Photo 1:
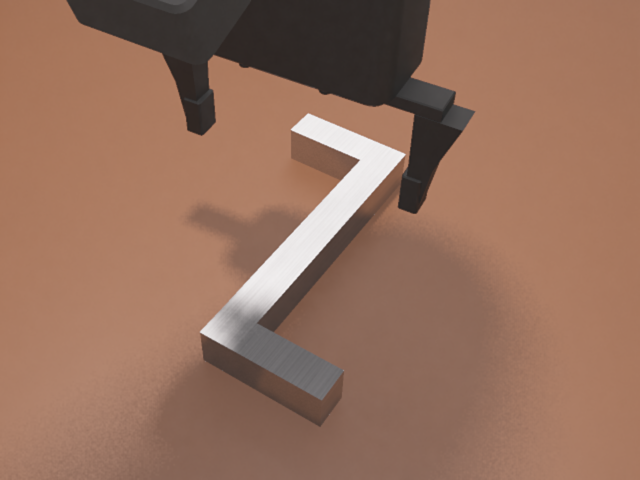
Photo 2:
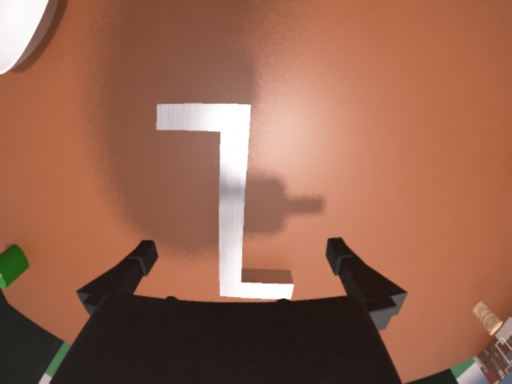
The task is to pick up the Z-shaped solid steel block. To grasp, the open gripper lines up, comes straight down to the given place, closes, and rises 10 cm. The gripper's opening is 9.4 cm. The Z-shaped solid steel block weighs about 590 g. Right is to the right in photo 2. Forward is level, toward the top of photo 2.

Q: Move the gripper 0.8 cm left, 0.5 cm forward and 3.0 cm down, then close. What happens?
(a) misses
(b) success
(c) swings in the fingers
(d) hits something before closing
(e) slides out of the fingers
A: a

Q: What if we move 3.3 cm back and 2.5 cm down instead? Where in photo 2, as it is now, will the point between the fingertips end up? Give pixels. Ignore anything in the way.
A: (242, 270)
